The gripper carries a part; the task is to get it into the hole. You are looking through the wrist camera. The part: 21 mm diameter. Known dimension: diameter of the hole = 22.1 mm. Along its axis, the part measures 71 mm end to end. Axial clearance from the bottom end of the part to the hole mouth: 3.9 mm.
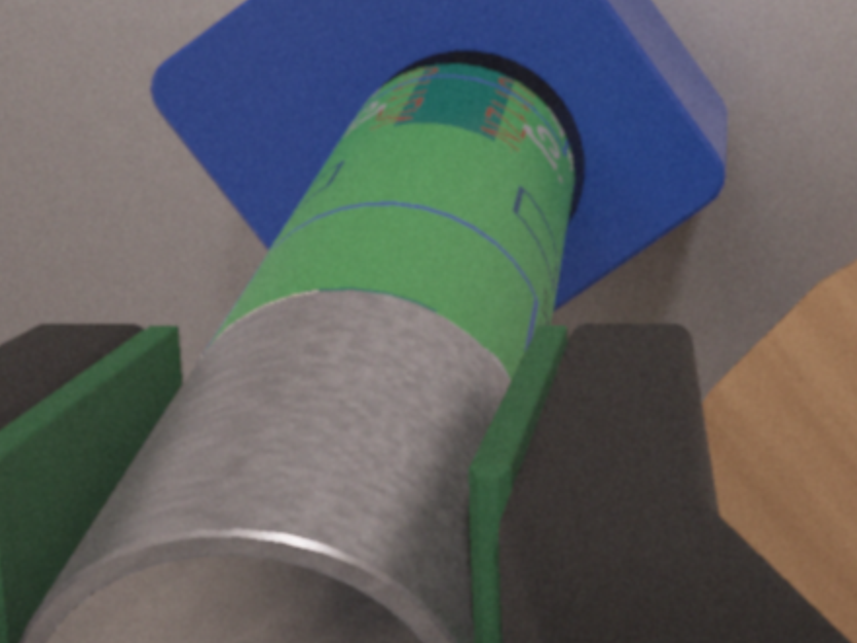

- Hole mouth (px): (469, 165)
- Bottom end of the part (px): (459, 172)
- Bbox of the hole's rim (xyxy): [353, 49, 585, 278]
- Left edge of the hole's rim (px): (353, 165)
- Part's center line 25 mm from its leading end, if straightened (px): (393, 234)

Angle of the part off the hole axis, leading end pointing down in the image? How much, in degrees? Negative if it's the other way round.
-10

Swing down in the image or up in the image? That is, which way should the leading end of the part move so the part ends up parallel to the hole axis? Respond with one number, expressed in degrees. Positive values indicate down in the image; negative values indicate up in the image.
10

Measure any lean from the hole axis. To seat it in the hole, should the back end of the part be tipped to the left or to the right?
left

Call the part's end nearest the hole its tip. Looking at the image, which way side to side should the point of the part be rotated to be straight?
Right
